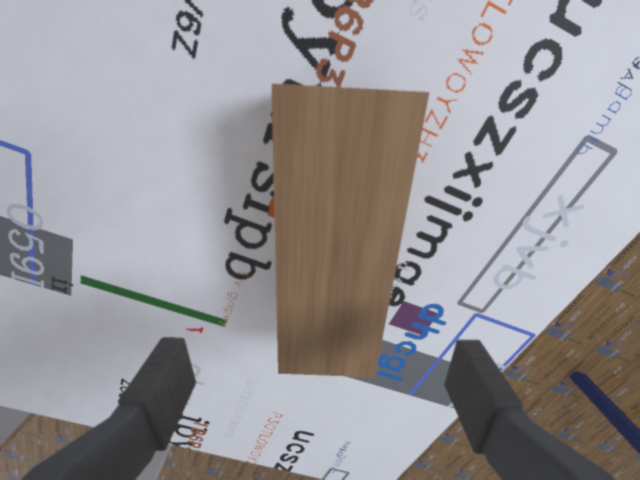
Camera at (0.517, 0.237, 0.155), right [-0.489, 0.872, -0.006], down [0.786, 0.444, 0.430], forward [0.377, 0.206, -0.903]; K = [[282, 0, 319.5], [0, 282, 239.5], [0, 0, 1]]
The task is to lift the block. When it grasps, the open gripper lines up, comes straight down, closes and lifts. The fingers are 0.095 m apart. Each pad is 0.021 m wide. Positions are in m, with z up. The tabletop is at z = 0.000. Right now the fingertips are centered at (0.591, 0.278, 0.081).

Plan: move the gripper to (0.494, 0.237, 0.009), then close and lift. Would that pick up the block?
No.

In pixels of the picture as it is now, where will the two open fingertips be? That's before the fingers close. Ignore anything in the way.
(238, 54) and (456, 54)

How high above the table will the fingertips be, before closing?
0.009 m

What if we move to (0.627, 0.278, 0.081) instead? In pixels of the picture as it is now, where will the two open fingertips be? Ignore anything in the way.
(164, 413) and (393, 415)

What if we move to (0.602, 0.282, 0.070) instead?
(201, 358) and (428, 360)
